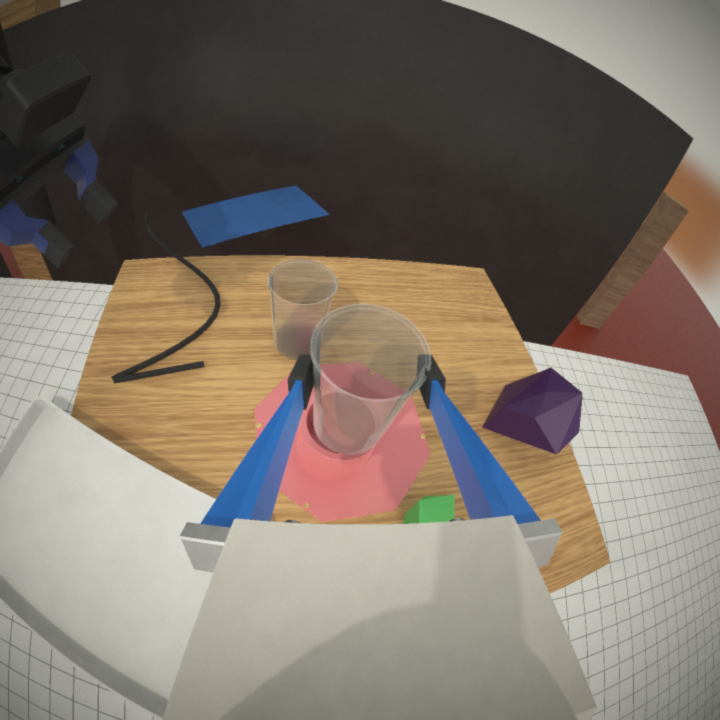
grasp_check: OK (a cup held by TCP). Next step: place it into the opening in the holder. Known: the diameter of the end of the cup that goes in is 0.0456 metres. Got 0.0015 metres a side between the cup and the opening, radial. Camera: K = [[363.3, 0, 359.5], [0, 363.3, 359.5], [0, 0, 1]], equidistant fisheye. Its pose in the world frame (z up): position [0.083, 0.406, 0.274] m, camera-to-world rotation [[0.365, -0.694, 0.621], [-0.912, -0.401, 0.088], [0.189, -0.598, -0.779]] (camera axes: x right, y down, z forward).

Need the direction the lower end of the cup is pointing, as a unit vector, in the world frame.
[0.02, -0.01, -1.00]
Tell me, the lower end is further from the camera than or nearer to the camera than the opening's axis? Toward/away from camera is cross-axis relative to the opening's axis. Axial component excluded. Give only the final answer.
nearer
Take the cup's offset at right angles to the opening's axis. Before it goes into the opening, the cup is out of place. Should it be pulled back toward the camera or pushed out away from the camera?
Pushed out
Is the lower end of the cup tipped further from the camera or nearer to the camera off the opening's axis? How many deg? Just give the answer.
further, 1.3°
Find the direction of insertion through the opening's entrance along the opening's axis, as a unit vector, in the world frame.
[0.00, 0.00, -1.00]
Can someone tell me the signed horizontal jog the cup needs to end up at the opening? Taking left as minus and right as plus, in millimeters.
-5.0 mm
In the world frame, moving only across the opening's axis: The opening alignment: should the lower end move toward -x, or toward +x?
+x
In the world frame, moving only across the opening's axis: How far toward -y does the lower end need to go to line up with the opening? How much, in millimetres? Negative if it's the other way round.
-5.9
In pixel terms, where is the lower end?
(348, 422)
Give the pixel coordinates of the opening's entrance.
(341, 421)
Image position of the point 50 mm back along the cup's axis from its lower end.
(362, 380)
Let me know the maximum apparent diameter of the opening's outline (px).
69 px
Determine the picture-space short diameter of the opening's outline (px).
60 px
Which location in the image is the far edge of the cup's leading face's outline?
(358, 394)
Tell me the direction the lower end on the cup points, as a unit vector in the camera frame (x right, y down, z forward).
[-0.17, 0.59, 0.79]
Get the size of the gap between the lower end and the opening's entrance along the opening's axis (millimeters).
17.6 mm
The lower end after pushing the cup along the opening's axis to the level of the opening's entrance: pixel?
(344, 433)
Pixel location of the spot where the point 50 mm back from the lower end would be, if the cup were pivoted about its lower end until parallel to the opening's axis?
(364, 379)
